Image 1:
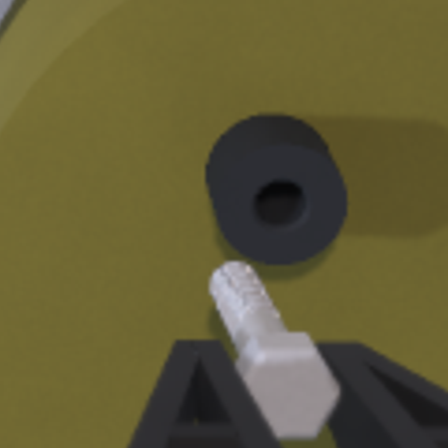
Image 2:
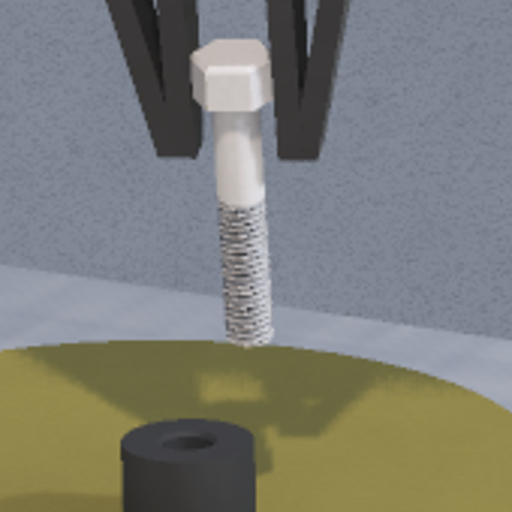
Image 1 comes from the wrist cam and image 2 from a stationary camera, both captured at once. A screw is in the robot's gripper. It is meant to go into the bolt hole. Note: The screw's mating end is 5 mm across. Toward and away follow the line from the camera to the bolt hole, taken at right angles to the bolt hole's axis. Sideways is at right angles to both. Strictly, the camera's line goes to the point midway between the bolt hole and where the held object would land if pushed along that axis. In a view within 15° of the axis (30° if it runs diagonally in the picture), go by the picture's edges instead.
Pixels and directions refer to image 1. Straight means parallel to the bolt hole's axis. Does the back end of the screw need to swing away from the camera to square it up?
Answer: Yes

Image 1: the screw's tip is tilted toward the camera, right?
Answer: no

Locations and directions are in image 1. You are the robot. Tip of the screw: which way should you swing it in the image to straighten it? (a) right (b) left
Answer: a

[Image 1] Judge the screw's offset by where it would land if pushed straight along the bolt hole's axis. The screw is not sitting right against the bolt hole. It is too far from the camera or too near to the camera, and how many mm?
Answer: Too far from the camera, by 1.9 mm.

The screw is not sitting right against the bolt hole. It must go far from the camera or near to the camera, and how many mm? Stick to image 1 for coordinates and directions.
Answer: Near to the camera, by 1.9 mm.

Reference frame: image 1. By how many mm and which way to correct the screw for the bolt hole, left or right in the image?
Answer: 7.1 mm right

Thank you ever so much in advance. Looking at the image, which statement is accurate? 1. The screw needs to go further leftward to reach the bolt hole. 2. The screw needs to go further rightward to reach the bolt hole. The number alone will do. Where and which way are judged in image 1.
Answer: 2
